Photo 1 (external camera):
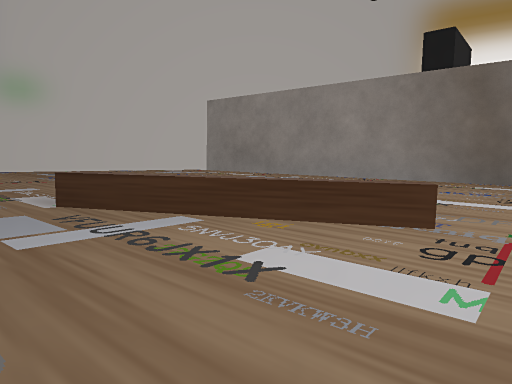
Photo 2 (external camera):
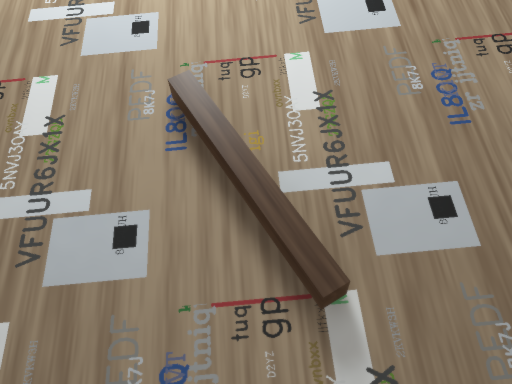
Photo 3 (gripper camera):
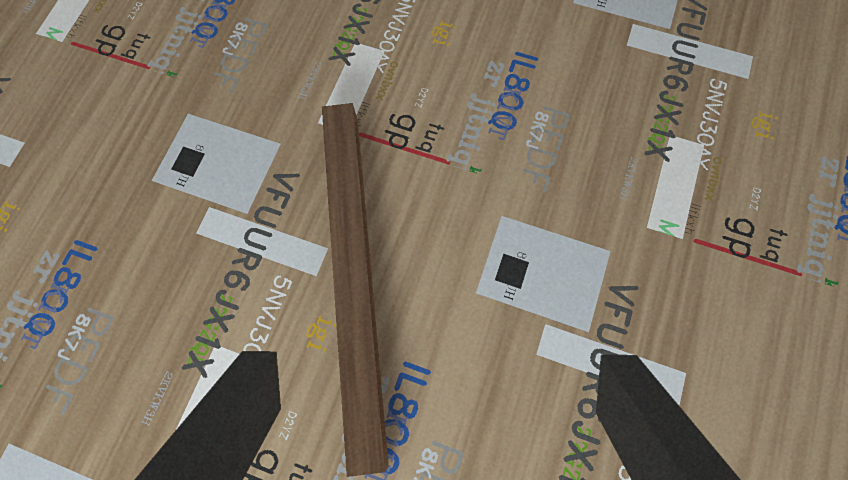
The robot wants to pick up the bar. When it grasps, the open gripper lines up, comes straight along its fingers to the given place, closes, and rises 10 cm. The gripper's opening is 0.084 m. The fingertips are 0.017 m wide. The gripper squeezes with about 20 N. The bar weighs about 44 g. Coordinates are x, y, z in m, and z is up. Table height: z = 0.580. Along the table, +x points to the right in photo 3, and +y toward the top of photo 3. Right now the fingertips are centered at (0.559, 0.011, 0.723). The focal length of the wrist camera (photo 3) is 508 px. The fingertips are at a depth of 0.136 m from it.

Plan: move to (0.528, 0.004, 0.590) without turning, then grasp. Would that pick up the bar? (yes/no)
yes

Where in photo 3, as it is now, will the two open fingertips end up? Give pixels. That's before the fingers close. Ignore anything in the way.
(296, 396) and (459, 398)
